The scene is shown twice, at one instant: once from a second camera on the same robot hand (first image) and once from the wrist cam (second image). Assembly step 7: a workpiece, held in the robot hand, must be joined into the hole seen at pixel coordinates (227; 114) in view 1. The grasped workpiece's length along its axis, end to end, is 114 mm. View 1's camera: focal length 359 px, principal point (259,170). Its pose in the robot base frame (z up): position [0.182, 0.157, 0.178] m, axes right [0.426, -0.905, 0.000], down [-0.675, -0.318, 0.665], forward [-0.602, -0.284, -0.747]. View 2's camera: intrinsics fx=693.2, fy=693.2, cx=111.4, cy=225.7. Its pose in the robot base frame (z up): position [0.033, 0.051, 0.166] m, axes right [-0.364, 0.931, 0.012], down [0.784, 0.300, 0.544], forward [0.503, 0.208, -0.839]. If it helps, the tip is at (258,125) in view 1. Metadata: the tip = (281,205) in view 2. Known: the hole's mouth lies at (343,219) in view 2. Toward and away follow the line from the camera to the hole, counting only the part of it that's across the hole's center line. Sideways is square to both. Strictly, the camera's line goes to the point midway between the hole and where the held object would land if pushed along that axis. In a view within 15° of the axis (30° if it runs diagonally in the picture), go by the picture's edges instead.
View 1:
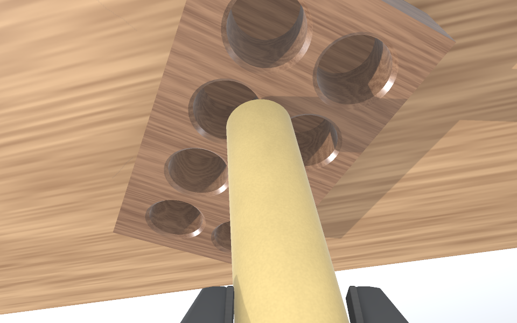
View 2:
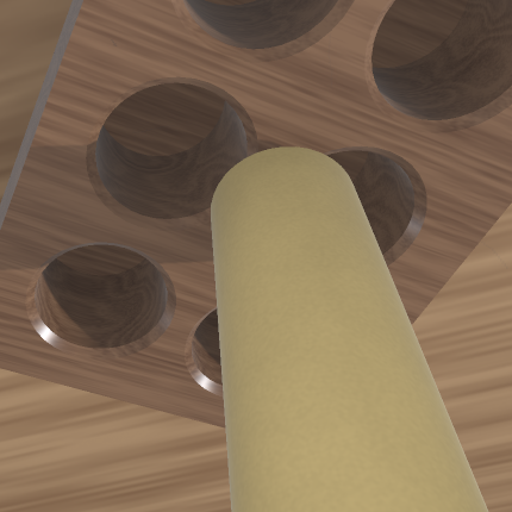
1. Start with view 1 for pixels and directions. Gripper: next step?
Tilt the workpiece's rear end 5 degrees left, pivoting on its tip. Shift the workpiece 15.1 mm left and 4.4 mm towards the camera. Then slide it straight in.
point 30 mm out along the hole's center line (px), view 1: (222,154)
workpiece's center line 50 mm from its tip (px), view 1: (270,201)
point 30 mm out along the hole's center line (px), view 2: (390,304)
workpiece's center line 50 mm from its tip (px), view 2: (319,371)
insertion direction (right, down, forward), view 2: [-0.01, -0.54, 0.84]
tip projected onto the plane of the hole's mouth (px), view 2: (279,202)
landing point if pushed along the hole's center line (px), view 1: (258,124)
